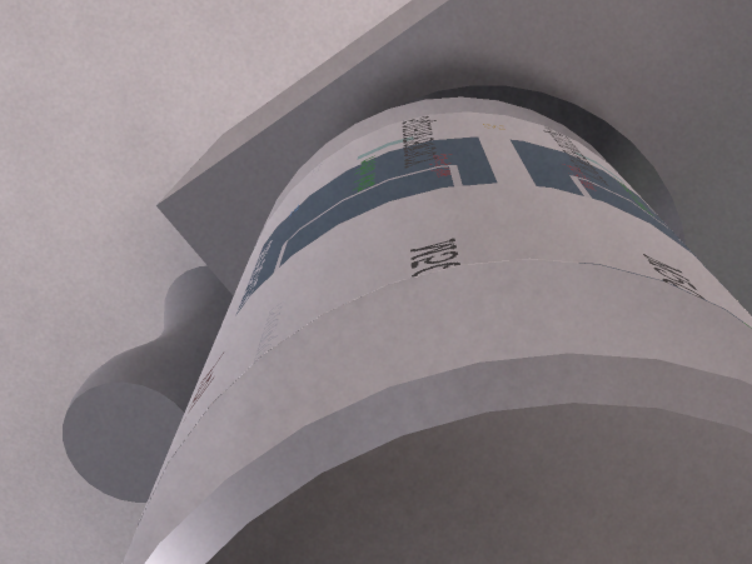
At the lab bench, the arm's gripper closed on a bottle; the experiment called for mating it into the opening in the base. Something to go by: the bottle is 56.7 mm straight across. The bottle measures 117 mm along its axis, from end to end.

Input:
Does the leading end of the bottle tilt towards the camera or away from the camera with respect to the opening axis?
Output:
Away
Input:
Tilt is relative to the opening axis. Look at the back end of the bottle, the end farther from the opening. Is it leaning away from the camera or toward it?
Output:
Toward it
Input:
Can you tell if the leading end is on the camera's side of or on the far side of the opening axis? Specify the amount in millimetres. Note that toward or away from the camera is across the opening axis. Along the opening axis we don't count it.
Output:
0.7 mm to the camera's side
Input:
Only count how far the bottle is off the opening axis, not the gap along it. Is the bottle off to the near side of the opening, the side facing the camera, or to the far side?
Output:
near
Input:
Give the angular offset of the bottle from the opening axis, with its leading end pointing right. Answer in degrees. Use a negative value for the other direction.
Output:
-8
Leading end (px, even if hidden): (456, 294)
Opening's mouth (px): (495, 266)
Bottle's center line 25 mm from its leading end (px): (467, 356)
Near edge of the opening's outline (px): (545, 93)
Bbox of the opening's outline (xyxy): [307, 85, 687, 429]
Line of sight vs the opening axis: 28°
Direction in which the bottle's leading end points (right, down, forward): [-0.13, -0.13, 0.98]
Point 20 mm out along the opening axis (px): (477, 334)
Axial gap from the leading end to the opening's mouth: 12.5 mm
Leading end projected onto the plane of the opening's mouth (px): (468, 254)
